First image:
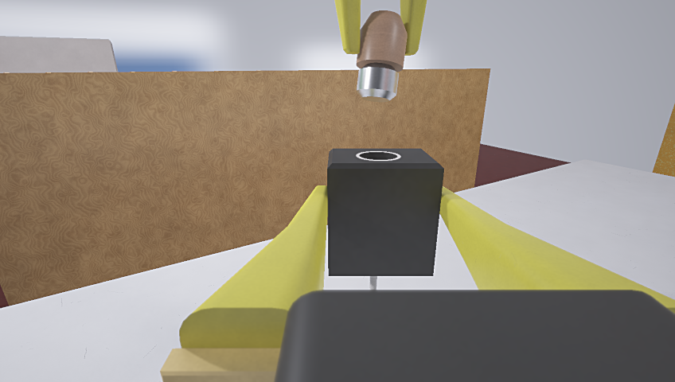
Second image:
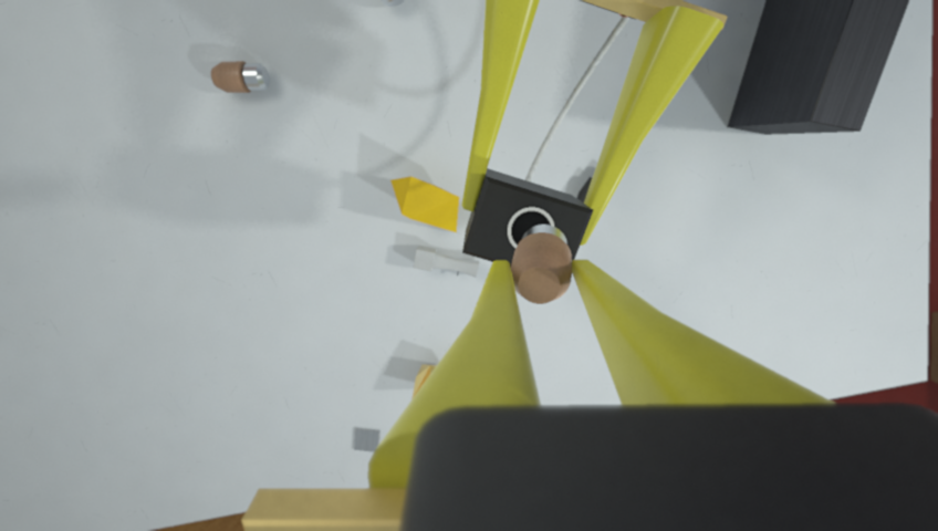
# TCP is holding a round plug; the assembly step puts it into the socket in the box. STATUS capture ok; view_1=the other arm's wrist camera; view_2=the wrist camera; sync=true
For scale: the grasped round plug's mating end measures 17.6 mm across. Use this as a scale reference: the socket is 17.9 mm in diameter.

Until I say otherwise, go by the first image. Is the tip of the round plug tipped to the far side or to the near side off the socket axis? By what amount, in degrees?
near side, 14°

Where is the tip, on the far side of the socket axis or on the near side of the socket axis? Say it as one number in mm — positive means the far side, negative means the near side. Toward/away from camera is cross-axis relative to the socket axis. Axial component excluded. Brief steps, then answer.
The first image: tip at (375, 99), socket at (378, 155)
The second image: tip at (544, 243), socket at (531, 230)
Let g be the gap along the axis, d the offset away from the first image's camera, and s the offset to the right in the first image
s ≈ -2.1 mm
In the first image it looks 24.7 mm out along the axis: 0.98 g + 0.21 d = 24.7
In the second image it looks 2.3 mm across the axis (right is positive): -0.79 d - 0.61 s = 2.3
Solving: g = 25.5 mm, d = -1.3 mm
Answer: -1.3
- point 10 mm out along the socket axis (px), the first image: (379, 134)
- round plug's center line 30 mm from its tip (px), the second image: (539, 279)
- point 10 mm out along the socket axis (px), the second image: (533, 235)
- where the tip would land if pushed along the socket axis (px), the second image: (536, 230)
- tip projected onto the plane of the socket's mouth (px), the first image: (373, 156)
